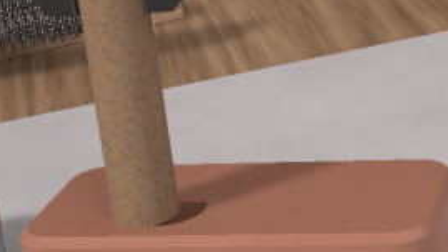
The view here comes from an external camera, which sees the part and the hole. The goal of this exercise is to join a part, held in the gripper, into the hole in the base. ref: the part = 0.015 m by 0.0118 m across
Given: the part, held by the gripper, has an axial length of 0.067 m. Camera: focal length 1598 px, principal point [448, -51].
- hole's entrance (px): [167, 209]
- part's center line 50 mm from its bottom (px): [114, 4]
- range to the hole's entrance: 37.5 cm
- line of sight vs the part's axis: 65 degrees
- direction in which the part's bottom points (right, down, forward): [0.08, 0.95, 0.29]
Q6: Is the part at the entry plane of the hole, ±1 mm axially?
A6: yes
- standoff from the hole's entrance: 0.05 cm
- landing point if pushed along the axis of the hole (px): [146, 214]
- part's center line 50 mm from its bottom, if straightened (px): [116, 0]
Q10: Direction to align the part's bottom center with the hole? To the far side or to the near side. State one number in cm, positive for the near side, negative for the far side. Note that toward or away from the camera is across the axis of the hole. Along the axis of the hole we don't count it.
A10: -0.12
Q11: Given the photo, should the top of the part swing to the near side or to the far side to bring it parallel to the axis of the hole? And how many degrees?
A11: far side, 3 degrees
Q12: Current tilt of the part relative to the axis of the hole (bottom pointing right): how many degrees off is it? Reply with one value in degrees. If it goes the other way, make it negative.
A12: 1
